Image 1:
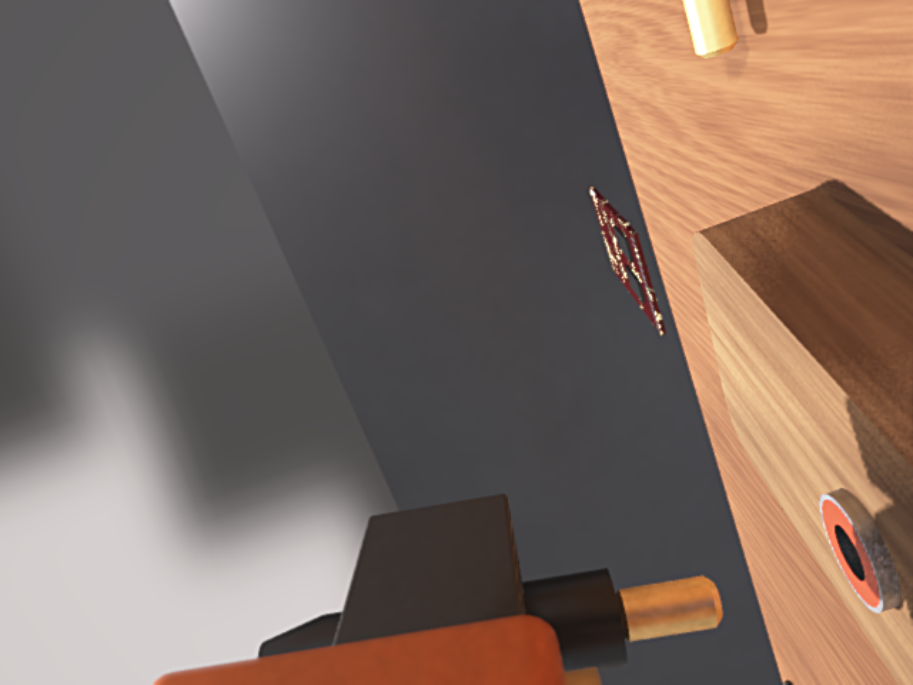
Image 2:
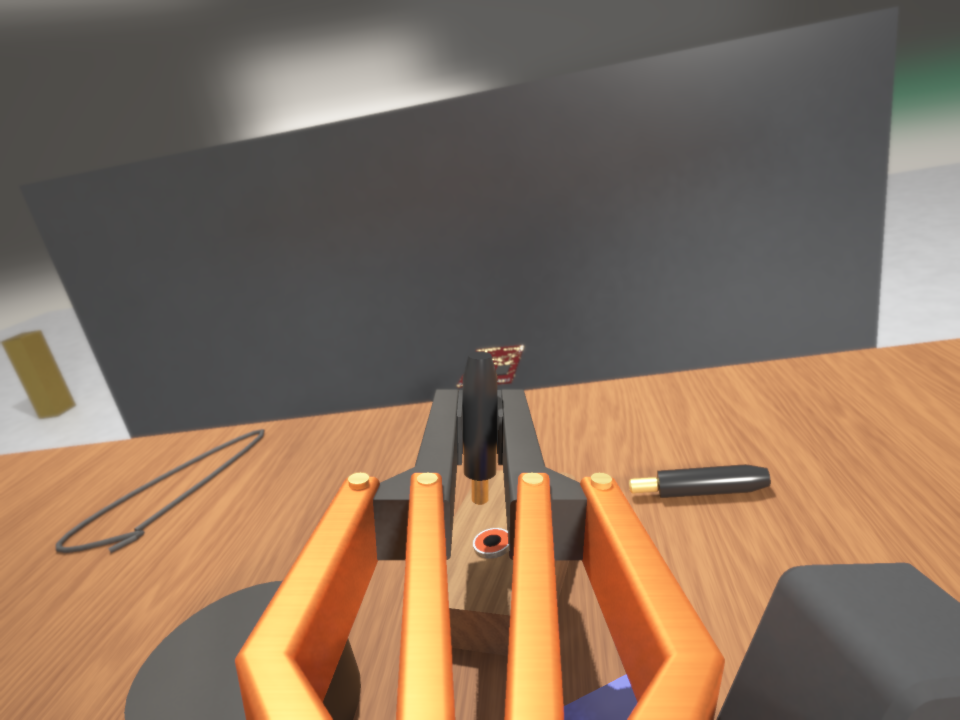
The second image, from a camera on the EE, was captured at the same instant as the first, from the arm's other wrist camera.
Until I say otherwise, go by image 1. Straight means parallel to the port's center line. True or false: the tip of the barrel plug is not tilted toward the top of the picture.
True
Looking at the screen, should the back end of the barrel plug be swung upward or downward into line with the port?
downward
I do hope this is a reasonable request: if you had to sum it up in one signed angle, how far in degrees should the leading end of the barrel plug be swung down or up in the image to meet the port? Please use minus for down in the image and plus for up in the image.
+9°
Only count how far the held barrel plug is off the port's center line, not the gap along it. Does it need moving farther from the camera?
No.
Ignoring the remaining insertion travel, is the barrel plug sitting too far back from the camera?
Yes.
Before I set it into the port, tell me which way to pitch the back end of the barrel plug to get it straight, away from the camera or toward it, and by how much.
Away from the camera by 5°
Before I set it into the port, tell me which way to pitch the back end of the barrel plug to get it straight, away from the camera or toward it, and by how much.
Away from the camera by 5°
